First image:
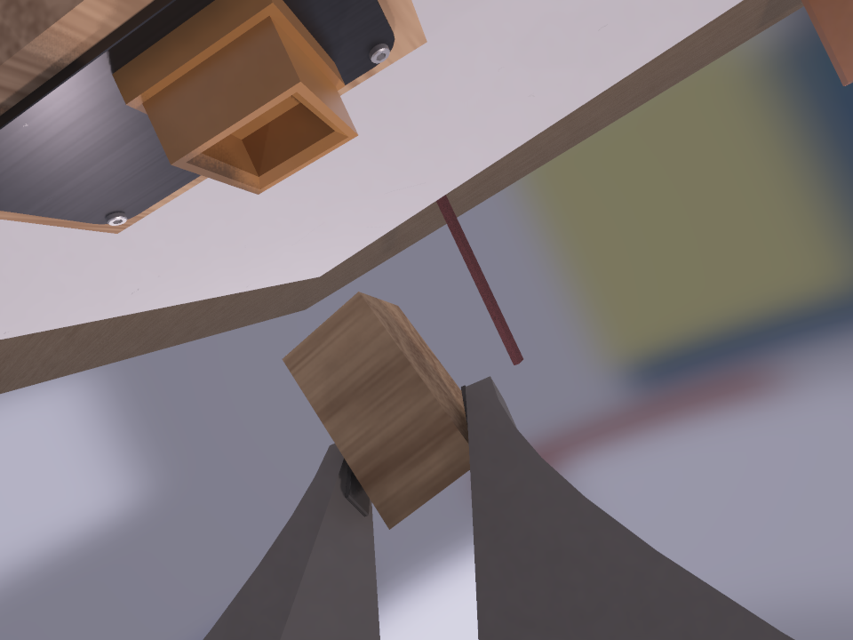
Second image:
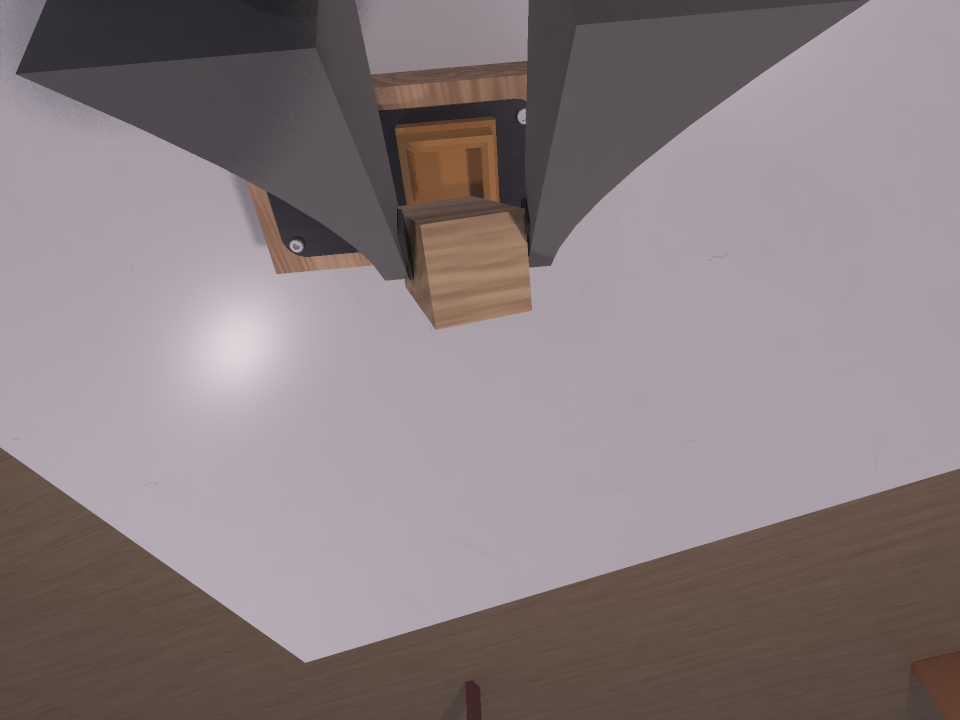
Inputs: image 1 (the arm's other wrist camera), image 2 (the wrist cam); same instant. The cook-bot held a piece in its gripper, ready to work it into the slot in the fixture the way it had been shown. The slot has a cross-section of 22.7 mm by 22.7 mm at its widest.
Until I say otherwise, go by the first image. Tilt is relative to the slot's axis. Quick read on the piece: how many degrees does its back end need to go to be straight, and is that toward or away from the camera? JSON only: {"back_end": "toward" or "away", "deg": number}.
{"back_end": "away", "deg": 17}

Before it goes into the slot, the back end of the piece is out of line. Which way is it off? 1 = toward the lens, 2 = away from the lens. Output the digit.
1

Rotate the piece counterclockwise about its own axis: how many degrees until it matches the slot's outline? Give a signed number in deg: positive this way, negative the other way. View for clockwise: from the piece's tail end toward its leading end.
0

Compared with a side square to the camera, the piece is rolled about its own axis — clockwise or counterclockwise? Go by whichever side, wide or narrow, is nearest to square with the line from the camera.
counterclockwise

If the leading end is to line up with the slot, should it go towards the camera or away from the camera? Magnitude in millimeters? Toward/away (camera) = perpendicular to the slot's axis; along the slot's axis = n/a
3.7 mm towards

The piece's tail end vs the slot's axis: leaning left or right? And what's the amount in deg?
9 degrees right

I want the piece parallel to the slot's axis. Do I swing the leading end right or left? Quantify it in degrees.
9 degrees right
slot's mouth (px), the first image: [275, 148]
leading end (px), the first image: [344, 330]
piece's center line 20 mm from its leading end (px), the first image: [394, 402]
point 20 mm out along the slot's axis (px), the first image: [313, 230]
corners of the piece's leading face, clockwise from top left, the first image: [281, 359], [358, 291], [398, 305], [333, 360]
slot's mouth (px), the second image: [450, 186]
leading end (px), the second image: [438, 242]
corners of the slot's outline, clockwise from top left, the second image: [412, 154], [481, 148], [486, 215], [422, 221]
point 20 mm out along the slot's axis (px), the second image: [451, 205]
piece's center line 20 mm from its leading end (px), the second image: [456, 254]
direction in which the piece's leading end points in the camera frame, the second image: [-0.29, -0.35, 0.89]
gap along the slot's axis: 42.6 mm
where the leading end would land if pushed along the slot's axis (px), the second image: [439, 194]
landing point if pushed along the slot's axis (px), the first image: [265, 160]
